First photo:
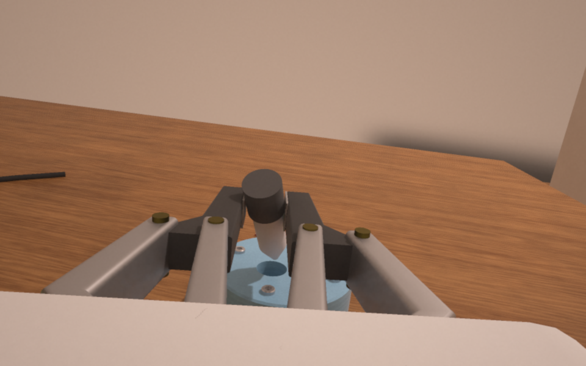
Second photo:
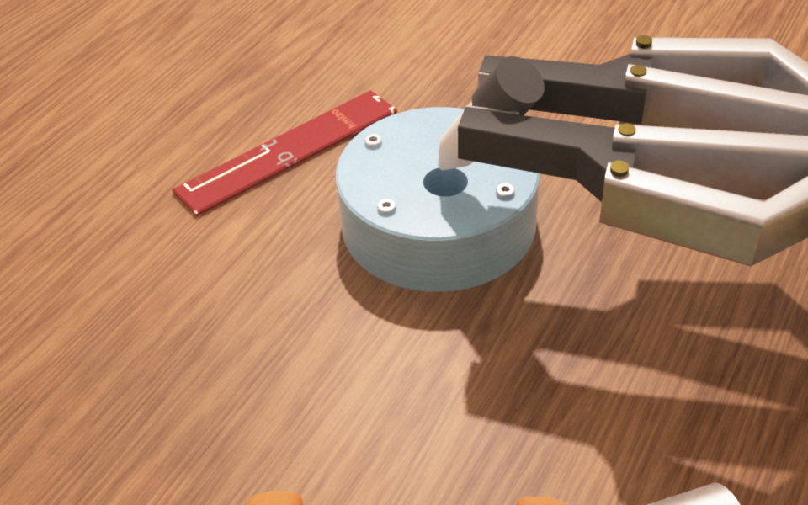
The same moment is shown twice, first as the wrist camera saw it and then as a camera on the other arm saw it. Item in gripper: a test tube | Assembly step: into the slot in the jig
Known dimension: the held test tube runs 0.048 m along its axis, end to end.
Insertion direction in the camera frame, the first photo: [-0.10, 0.96, 0.27]
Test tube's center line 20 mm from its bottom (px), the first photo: (270, 230)
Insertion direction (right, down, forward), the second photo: [0.04, 0.71, 0.71]
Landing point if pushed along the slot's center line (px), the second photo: (442, 178)
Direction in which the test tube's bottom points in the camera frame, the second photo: [-0.40, 0.40, 0.82]
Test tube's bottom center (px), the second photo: (442, 166)
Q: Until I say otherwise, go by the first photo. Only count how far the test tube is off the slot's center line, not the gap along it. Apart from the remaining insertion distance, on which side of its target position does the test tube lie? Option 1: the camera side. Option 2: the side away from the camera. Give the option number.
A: 2
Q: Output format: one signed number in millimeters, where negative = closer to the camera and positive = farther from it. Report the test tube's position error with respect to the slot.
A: 1.2
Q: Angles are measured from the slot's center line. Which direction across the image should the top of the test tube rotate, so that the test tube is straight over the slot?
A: Right
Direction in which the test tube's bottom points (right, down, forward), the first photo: [0.06, 0.69, 0.72]
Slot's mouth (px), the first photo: (271, 268)
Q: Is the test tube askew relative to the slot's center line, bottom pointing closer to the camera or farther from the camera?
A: Farther
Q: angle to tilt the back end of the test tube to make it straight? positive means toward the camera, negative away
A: -31°
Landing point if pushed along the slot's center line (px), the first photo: (274, 267)
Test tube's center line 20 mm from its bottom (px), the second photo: (472, 133)
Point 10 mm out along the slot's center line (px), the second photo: (445, 156)
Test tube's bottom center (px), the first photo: (275, 257)
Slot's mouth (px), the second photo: (445, 181)
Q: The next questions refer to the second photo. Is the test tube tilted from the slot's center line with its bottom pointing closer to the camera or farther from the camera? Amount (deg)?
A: 19° farther
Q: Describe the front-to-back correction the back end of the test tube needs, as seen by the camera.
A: Leaning away from the camera
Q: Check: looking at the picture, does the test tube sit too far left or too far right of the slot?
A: Too far left
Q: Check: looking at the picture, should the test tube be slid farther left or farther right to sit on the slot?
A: Farther right
